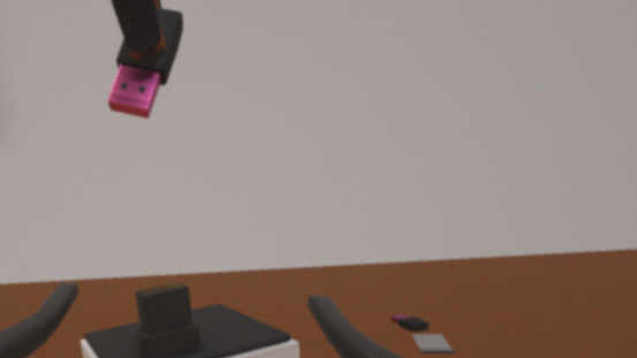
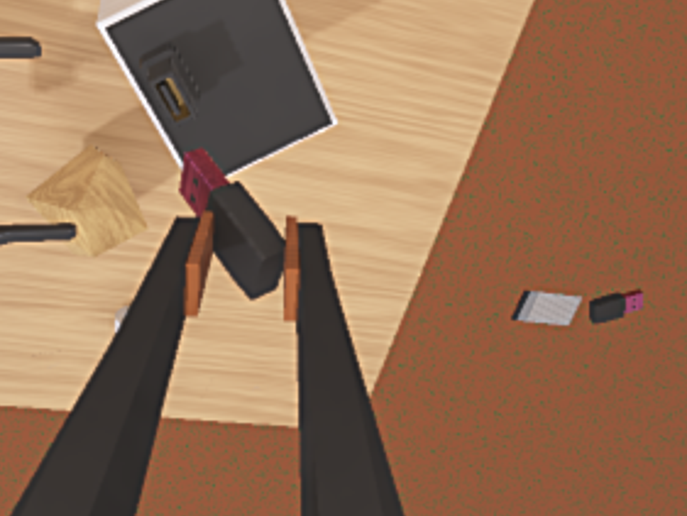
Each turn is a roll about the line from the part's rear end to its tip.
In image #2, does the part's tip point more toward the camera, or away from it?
Away
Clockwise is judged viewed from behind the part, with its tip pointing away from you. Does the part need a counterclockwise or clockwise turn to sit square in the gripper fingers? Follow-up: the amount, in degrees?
Counterclockwise, 12°
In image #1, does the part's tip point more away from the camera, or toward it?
Toward
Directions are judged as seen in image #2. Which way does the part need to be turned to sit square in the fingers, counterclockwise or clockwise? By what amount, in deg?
Counterclockwise, 12°
